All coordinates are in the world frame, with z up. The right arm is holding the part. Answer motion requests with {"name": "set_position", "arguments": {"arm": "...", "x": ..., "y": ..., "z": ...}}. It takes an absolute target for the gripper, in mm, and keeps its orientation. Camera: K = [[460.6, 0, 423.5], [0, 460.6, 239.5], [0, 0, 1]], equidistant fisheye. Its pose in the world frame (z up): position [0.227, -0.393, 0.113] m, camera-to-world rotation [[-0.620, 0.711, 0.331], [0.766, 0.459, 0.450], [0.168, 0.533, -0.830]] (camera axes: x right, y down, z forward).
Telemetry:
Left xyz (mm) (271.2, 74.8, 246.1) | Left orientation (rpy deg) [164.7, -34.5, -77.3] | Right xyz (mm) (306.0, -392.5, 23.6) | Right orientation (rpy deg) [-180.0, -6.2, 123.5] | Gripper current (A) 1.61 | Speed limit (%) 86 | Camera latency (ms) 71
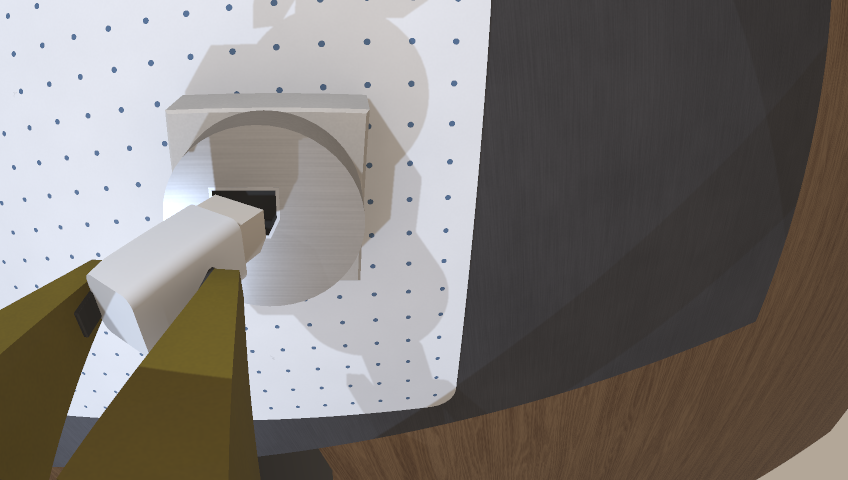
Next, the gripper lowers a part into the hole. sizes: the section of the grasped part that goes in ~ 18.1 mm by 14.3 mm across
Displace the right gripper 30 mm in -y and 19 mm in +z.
{"name": "set_position", "arguments": {"arm": "right", "x": 306.0, "y": -422.5, "z": 42.6}}

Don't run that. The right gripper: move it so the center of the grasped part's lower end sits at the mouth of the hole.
{"name": "set_position", "arguments": {"arm": "right", "x": 306.1, "y": -392.5, "z": 17.3}}
